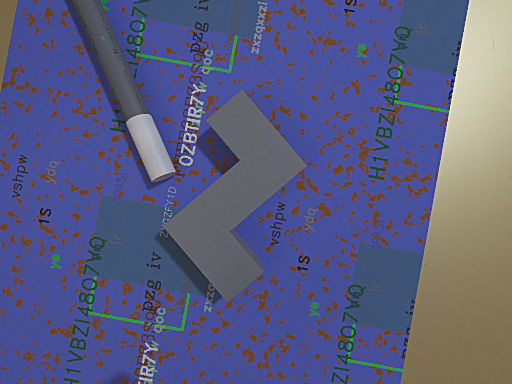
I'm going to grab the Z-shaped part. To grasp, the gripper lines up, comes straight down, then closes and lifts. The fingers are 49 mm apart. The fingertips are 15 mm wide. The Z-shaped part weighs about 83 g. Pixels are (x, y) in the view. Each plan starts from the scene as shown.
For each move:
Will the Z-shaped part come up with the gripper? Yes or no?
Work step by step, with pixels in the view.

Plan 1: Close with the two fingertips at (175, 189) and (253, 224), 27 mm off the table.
Way in: clear.
Between the pads: nothing. They close 5 mm short of it.
Answer: No

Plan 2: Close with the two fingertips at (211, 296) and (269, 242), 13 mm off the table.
Way in: clear.
The fingers overlap it by 9 mm from their tips.
Width at the pads: 27 mm
Once gripped, the pads press on it head-on.
Weight: about 83 g
Center of mass: (236, 195), 48 mm horizontally from the middle of where it's gripped
The pads can hold that.
Answer: Yes

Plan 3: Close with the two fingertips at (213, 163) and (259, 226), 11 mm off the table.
Way in: clear.
The fingers overlap it by 11 mm from their tips.
Width at the pads: 29 mm
Once gripped, the pads press on it about 5° from head-on.
Weight: about 83 g
Center of mass: (236, 195), 1 mm horizontally from the middle of where it's gripped
The pads can hold that.
Answer: Yes

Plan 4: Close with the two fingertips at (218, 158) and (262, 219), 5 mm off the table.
Way in: clear.
The fingers overlap it by 17 mm from their tips.
Width at the pads: 29 mm
Once gripped, the pads press on it head-on.
Weight: about 83 g
Center of mass: (236, 195), 5 mm horizontally from the middle of where it's gripped
The pads can hold that.
Answer: Yes

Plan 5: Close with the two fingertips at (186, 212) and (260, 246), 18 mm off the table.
Way in: a finger hits the Z-shaped part at (177, 223).
Answer: No

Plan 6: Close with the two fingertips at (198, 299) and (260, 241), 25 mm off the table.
Way in: clear.
Between the pads: nothing. They close 3 mm short of it.
Answer: No
